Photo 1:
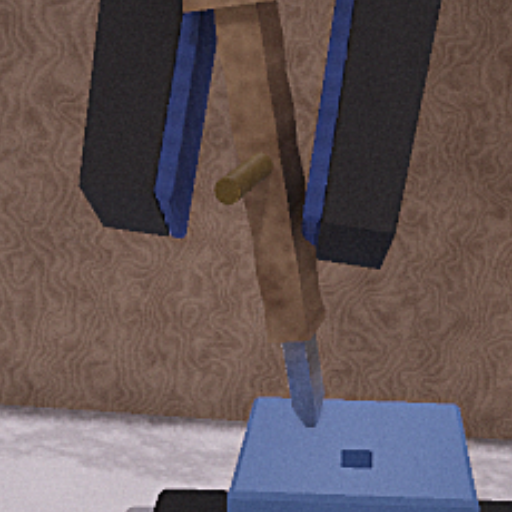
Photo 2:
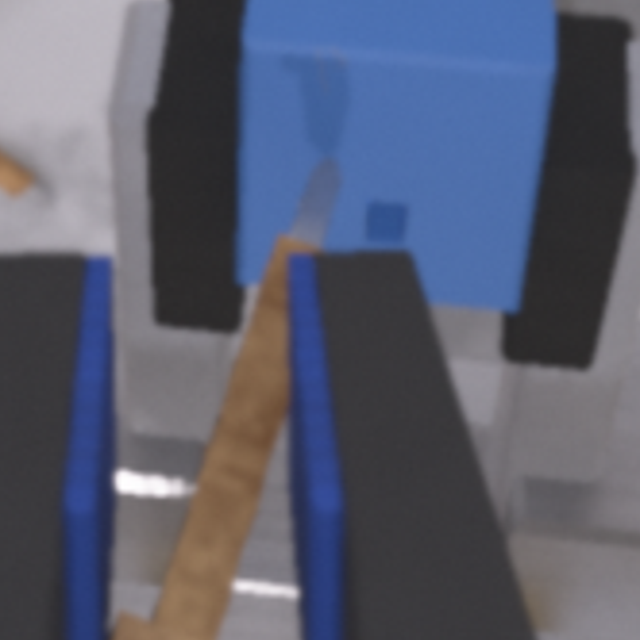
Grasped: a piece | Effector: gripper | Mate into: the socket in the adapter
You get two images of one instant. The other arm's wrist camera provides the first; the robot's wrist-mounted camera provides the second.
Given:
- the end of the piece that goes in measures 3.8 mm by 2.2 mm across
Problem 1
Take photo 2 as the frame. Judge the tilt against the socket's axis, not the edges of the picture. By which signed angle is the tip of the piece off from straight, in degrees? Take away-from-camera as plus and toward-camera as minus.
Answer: -3°

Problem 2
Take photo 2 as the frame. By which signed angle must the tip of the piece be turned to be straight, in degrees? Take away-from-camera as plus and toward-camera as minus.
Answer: +3°

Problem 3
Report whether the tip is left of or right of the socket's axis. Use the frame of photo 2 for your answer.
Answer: Left

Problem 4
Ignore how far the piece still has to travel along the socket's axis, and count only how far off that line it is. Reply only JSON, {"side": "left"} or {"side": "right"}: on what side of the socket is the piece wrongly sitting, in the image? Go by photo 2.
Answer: {"side": "left"}

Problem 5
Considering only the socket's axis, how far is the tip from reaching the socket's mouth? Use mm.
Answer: 0.8 mm

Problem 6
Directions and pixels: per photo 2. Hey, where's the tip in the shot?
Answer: (329, 165)

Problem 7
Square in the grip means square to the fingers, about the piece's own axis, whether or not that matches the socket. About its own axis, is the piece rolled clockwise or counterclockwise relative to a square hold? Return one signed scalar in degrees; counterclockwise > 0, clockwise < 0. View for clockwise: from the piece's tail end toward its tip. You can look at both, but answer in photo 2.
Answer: -12

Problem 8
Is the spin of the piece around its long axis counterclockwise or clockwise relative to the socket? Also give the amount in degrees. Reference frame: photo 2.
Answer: Clockwise, 12°

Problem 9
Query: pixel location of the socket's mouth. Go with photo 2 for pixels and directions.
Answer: (385, 223)

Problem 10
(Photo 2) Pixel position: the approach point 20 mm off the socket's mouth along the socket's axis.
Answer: (370, 466)

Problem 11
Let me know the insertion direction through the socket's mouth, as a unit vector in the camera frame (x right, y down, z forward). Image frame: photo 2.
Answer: [0.14, -0.62, 0.77]

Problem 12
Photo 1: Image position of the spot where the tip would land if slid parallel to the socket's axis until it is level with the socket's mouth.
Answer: (312, 431)

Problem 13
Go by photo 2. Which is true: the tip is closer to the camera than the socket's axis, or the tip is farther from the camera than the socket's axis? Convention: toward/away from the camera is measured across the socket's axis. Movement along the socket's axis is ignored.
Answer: Closer

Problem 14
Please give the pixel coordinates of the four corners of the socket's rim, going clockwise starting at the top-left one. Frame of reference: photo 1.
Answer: (342, 449), (372, 450), (372, 468), (340, 467)

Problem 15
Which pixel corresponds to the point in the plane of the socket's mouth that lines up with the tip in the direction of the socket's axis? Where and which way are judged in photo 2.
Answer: (329, 156)

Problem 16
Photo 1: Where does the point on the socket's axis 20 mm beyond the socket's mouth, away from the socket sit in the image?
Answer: (365, 231)

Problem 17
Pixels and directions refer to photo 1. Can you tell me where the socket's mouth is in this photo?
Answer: (356, 458)

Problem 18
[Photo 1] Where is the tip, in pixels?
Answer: (312, 423)

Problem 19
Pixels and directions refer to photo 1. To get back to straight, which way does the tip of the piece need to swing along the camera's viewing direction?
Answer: Toward the camera

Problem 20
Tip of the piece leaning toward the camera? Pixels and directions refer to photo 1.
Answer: No
